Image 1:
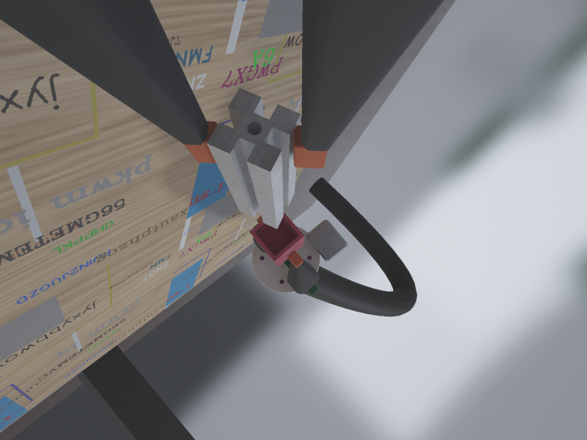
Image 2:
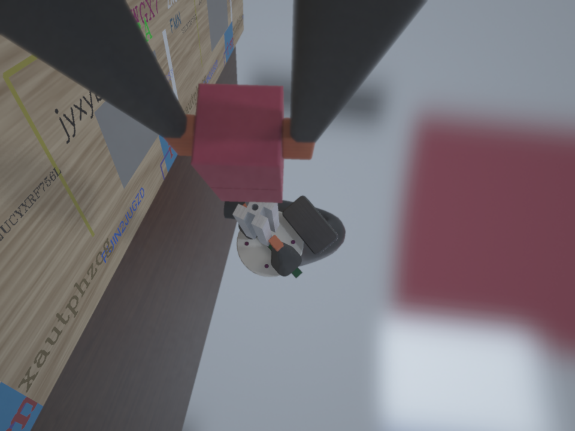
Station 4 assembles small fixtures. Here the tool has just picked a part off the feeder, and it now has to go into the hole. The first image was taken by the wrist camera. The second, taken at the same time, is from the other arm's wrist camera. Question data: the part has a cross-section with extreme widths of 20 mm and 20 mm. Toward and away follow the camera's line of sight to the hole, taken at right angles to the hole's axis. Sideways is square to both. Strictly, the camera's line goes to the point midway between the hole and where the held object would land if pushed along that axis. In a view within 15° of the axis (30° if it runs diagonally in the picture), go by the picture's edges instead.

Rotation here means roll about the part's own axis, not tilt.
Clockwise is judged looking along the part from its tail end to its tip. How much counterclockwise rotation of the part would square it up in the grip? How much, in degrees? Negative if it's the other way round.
22
